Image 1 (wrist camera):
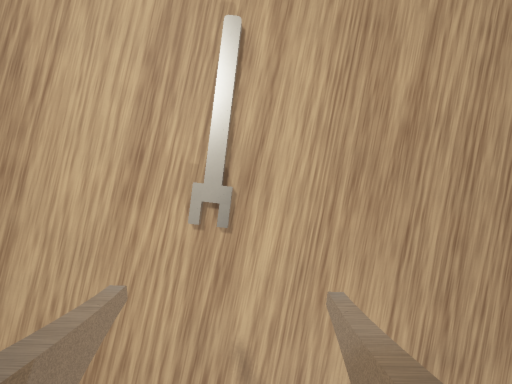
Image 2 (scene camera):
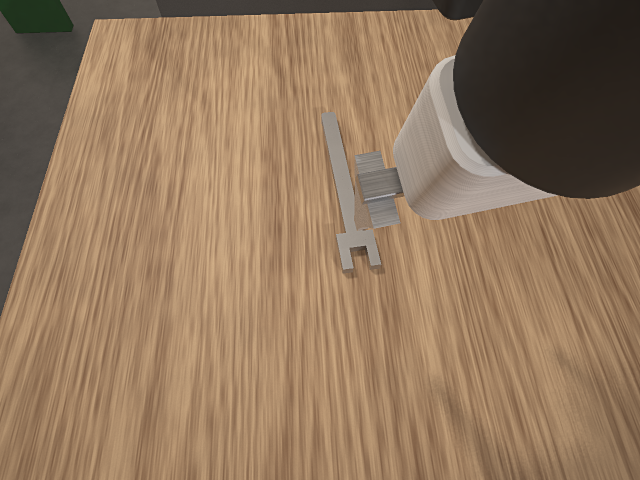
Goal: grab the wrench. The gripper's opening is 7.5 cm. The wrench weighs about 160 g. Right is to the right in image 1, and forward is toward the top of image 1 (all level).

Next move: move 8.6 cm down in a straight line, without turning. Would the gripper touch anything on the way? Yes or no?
No
